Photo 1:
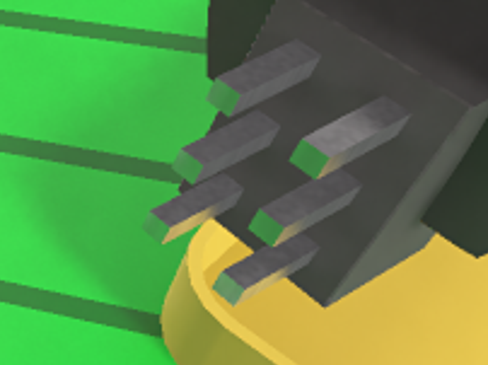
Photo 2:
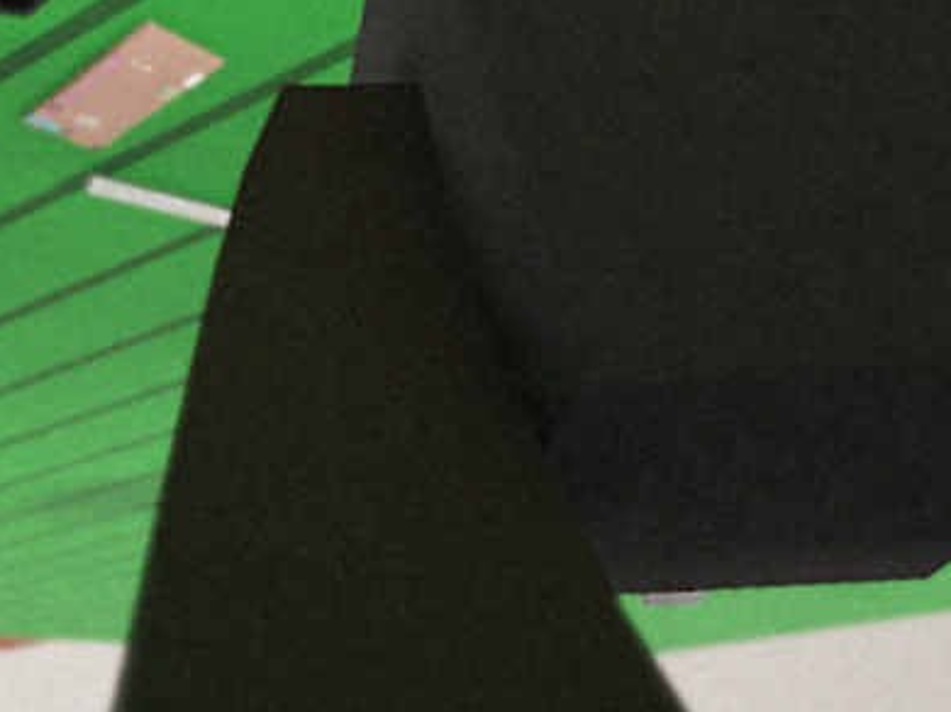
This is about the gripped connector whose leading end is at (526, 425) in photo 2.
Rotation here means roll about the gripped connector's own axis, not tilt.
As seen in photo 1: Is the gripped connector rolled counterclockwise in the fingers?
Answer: no
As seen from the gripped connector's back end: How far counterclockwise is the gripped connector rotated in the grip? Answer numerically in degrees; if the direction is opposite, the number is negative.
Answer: 1.7
